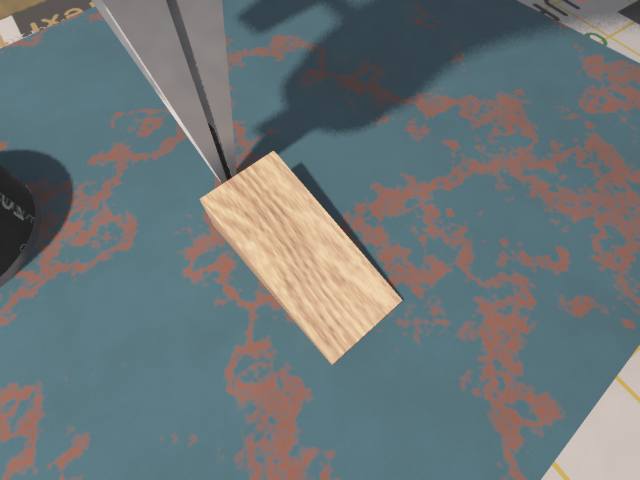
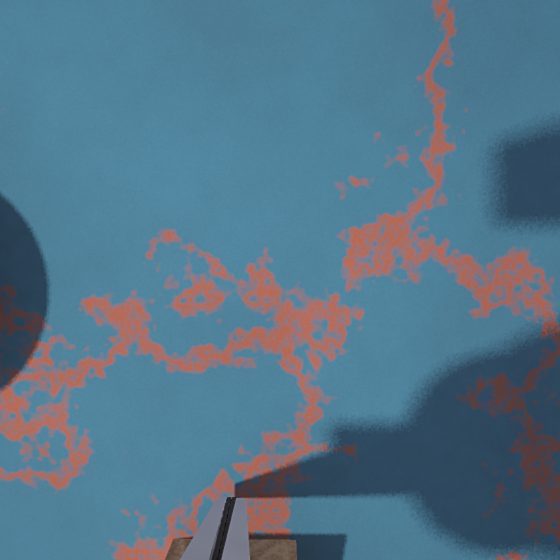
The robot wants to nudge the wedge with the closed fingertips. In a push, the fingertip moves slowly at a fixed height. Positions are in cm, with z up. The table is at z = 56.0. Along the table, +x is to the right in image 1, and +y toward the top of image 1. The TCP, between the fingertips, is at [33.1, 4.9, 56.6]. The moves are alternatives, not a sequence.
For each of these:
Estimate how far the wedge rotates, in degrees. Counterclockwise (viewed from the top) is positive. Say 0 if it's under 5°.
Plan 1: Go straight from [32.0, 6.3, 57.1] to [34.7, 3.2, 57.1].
0
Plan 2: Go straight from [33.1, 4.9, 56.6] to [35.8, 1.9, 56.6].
0
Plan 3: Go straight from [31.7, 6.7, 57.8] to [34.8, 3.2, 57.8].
0
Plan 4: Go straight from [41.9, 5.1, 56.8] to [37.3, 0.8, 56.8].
-14
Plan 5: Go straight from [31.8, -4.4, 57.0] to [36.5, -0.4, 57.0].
14
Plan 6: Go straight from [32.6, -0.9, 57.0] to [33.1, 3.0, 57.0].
-17
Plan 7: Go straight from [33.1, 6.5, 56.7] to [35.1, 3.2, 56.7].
0
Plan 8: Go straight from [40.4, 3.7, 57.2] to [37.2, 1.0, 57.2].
-9
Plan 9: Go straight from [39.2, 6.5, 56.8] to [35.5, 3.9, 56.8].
15
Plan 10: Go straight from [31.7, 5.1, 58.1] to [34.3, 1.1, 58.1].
11
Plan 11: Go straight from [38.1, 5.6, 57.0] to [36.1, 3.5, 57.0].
12
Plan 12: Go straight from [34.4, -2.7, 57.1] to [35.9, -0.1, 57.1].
0
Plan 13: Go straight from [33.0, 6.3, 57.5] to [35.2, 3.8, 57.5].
0
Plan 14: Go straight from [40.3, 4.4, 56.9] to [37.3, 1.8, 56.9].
0
